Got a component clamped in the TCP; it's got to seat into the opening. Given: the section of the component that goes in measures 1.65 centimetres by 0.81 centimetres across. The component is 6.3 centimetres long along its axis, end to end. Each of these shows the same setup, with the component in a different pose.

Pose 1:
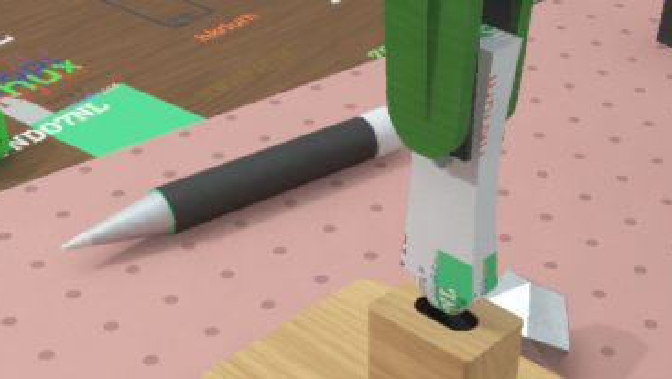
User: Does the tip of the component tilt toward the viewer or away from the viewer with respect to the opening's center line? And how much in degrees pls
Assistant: 0.0 degrees

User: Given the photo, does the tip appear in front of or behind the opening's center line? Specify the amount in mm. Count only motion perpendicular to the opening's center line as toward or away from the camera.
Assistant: 0.0 mm

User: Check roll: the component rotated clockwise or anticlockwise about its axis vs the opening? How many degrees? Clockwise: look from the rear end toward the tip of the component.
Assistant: 0.0 degrees

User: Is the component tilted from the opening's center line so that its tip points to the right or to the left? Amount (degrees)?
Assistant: 0.0 degrees

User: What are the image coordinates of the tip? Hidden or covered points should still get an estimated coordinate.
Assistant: (446, 306)

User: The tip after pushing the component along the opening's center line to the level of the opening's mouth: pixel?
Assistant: (446, 312)

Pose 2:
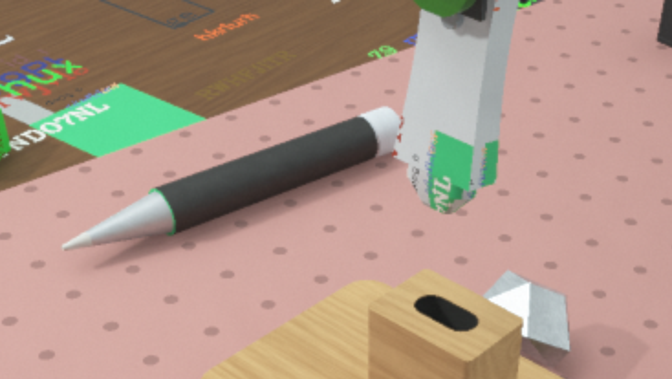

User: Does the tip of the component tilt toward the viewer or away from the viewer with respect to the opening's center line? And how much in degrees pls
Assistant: toward, 8.8 degrees

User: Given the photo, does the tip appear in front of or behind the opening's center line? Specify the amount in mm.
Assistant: in front, 0.6 mm

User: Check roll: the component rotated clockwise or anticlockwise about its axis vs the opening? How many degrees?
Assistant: clockwise, 1.9 degrees

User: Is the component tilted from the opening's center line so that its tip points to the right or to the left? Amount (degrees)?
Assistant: left, 5.4 degrees

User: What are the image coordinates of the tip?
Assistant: (438, 206)

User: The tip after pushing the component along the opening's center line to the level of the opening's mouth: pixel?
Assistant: (432, 313)
